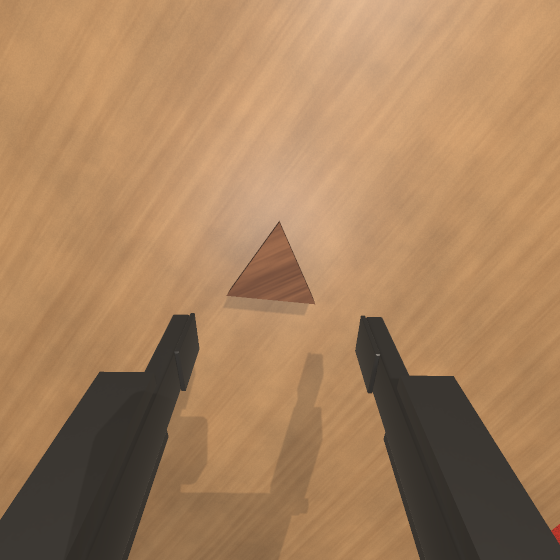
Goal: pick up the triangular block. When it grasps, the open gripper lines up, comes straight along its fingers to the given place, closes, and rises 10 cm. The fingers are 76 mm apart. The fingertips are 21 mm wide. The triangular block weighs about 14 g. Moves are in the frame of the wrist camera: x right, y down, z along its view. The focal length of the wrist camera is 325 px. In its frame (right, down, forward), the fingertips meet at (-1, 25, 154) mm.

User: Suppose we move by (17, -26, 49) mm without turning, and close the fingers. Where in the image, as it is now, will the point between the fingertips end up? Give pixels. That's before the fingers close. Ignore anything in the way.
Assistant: (305, 278)

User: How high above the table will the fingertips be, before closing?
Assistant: 9 mm

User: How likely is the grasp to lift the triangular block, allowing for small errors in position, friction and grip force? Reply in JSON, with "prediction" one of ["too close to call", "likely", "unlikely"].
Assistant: {"prediction": "unlikely"}

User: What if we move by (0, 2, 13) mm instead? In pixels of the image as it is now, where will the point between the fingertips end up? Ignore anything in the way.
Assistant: (277, 331)

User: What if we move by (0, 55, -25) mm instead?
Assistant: (278, 479)

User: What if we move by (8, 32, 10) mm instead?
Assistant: (292, 391)
